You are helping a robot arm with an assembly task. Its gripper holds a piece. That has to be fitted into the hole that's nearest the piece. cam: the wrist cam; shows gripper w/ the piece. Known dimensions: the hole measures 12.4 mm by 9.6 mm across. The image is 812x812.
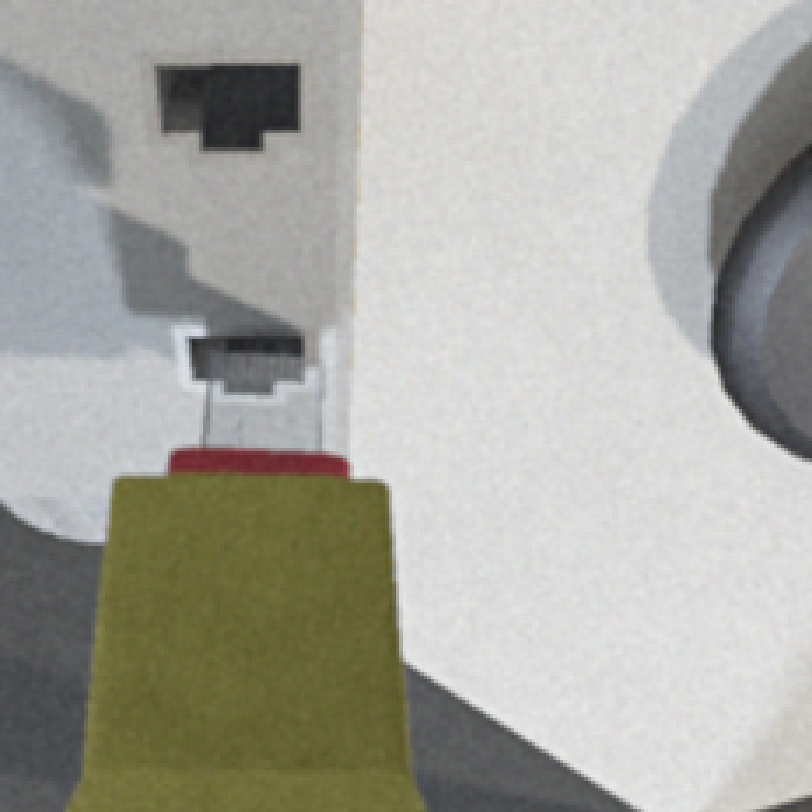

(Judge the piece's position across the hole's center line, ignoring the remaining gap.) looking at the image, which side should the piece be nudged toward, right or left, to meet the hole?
left

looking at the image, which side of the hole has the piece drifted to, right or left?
right
